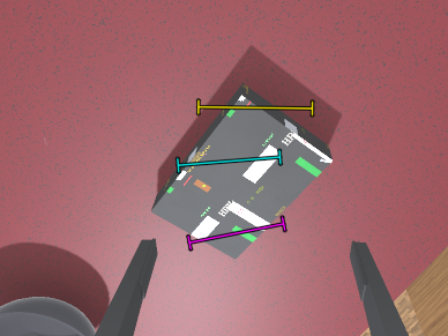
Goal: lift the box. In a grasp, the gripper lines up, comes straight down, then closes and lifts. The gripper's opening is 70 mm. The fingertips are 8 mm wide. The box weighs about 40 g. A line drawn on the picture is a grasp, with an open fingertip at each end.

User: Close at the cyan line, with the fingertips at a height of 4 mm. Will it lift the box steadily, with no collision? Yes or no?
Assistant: No
